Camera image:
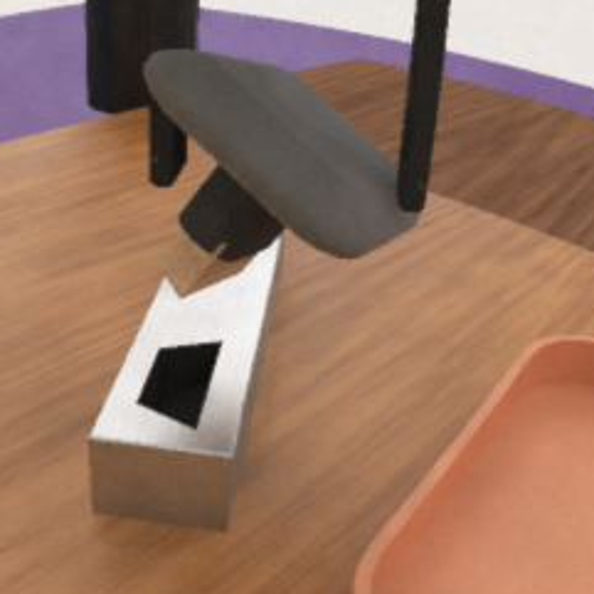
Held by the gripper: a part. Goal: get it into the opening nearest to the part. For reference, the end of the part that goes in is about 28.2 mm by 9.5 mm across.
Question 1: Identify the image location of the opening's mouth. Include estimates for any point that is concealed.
(179, 377)

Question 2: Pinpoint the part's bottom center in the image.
(194, 270)

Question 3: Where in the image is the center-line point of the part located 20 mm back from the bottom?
(255, 196)

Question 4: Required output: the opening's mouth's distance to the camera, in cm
16.7 cm

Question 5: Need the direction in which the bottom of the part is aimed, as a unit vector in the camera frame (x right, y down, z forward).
[-0.57, 0.63, 0.54]

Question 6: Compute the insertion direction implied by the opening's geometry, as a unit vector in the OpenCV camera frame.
[-0.01, 0.82, 0.57]

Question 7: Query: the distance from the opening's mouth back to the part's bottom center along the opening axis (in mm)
19.5 mm

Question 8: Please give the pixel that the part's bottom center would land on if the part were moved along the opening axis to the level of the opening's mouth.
(192, 354)

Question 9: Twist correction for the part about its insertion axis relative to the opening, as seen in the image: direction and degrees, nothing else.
counterclockwise 21°

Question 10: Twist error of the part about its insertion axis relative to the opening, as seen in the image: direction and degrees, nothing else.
clockwise 21°

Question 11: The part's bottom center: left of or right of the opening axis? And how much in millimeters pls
right, 2.5 mm

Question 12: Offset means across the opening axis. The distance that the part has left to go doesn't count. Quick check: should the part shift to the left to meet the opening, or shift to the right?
It should shift to the left.

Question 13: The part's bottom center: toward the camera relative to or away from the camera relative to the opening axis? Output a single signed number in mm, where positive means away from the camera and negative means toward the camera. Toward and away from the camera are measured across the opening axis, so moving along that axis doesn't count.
+9.0

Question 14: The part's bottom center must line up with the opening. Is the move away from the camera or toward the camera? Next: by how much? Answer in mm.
toward, 9.0 mm

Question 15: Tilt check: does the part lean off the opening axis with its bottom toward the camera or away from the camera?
away

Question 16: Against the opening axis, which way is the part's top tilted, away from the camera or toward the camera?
toward

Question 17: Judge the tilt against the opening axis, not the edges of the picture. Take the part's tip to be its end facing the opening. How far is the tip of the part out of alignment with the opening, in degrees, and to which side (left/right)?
34 degrees, left

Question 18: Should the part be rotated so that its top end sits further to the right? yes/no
no
